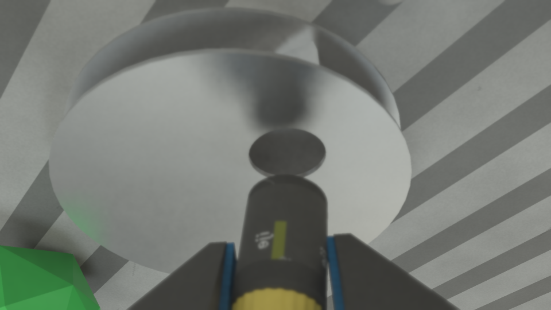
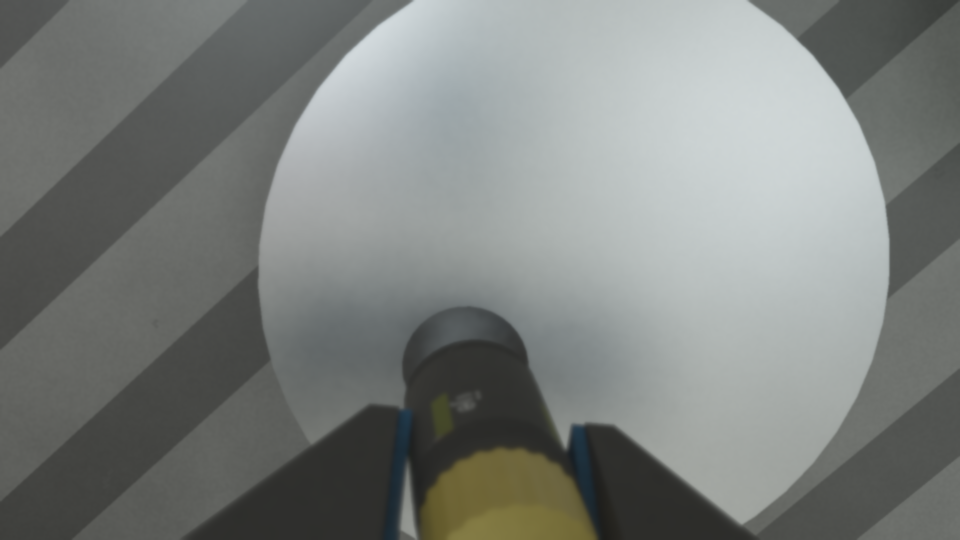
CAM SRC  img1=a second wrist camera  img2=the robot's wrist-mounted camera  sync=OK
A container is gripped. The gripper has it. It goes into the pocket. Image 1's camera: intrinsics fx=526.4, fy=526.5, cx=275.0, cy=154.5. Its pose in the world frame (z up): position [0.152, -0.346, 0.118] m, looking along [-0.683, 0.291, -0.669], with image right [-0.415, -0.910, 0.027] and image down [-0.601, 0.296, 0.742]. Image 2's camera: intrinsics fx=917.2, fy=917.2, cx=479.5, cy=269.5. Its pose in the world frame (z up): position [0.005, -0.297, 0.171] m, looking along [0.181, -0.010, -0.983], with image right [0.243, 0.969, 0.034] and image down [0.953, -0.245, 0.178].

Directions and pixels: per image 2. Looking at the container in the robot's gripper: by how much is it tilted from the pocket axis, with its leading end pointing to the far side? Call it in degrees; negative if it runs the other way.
-8
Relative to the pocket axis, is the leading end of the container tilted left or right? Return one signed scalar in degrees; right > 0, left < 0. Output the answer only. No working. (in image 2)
-4
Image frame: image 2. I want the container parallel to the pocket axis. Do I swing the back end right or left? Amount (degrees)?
left, 4°
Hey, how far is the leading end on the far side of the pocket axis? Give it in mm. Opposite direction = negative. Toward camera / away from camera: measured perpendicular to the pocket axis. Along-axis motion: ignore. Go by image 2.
0.2
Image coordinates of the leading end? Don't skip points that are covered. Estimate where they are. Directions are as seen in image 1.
x=287, y=197
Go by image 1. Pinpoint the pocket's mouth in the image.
x=287, y=155
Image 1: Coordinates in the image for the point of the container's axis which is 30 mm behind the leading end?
x=279, y=296
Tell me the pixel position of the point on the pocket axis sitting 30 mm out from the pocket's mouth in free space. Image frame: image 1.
x=292, y=247
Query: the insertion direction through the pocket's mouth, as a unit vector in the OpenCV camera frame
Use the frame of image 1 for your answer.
[-0.03, -0.74, 0.67]
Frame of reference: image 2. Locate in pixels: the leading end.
x=470, y=396
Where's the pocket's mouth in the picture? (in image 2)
x=465, y=368
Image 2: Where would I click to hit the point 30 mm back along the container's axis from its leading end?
x=496, y=500
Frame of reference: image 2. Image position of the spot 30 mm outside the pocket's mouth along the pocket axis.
x=469, y=429
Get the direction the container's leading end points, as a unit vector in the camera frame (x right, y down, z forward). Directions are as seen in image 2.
[-0.12, -0.30, 0.95]
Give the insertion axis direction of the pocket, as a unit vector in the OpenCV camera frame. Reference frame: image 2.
[-0.03, -0.18, 0.98]
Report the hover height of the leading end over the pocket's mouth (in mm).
14.9 mm
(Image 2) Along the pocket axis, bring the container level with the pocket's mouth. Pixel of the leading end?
x=468, y=369
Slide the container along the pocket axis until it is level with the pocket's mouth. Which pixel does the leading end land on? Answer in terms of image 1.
x=285, y=155
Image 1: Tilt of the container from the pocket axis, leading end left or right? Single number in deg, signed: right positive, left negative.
6
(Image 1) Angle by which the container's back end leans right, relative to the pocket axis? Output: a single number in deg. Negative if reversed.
-6
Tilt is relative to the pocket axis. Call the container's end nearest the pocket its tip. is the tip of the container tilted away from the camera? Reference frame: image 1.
yes
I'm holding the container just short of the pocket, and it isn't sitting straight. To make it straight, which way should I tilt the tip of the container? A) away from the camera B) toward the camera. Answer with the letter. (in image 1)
B
